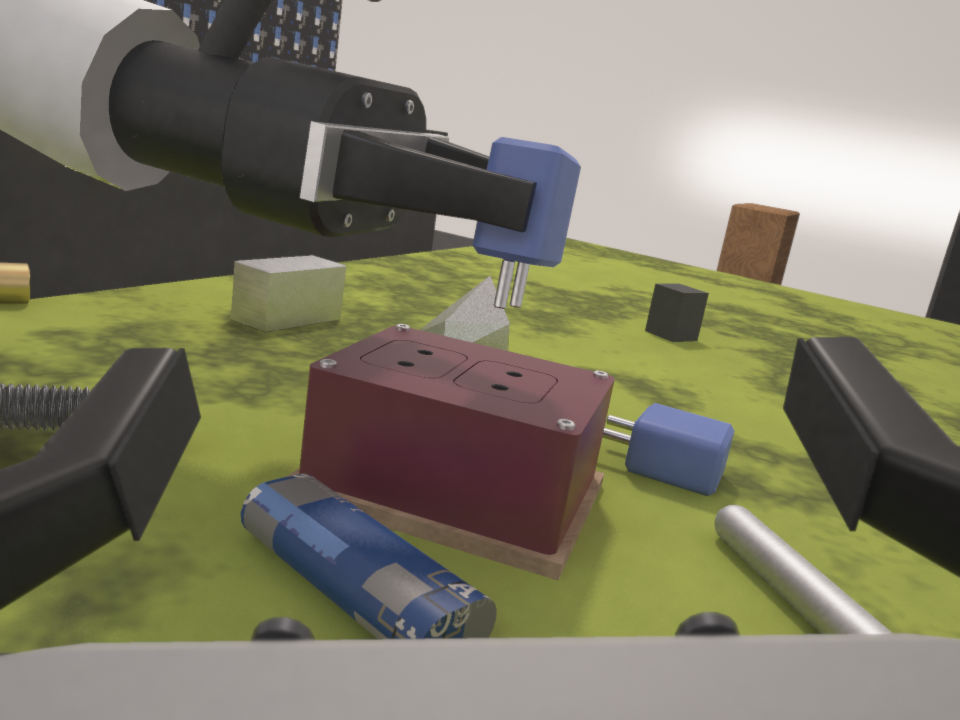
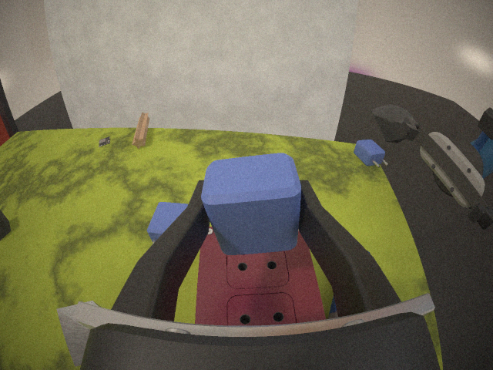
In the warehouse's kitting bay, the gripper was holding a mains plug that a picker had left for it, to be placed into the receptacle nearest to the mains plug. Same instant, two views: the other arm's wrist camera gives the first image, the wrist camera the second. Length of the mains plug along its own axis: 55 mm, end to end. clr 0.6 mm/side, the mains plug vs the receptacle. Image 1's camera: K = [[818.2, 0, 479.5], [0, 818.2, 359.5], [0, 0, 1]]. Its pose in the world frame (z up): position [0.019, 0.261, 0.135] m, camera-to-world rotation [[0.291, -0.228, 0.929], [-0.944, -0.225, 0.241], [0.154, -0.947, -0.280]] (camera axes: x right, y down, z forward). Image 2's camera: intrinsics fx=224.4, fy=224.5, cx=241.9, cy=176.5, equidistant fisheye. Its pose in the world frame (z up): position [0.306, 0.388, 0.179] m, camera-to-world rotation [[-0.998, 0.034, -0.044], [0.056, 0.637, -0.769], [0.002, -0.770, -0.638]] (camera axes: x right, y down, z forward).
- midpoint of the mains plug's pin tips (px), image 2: (260, 250)
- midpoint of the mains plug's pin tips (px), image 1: (507, 307)
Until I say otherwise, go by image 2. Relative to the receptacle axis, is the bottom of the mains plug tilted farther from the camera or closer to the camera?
farther
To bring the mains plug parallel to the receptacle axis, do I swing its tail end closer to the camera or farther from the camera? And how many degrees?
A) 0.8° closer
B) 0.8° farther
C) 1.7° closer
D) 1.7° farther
D
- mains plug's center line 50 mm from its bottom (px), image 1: (536, 163)
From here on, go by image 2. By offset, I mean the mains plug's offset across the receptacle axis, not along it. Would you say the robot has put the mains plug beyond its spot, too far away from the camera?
No
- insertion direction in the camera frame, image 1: [-0.15, 0.95, 0.28]
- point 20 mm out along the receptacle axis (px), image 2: (259, 250)
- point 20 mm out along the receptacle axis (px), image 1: (516, 326)
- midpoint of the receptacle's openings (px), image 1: (507, 380)
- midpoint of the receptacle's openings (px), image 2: (257, 265)
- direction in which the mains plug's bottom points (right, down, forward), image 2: [0.14, 0.76, 0.64]
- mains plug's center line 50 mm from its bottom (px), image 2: (250, 182)
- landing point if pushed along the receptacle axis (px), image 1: (495, 377)
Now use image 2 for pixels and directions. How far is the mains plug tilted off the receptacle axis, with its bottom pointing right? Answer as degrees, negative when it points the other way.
7.9
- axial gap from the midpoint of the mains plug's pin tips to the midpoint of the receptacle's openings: 26.2 mm
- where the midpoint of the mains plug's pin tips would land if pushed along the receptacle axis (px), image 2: (258, 271)
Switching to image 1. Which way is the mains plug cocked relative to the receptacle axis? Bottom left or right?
left
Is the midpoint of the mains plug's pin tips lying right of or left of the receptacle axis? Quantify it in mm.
left, 4.3 mm
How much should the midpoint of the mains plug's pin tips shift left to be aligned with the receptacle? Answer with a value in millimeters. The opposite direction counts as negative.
-4.3
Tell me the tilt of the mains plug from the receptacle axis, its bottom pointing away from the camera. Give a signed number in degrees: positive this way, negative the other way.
-7.9
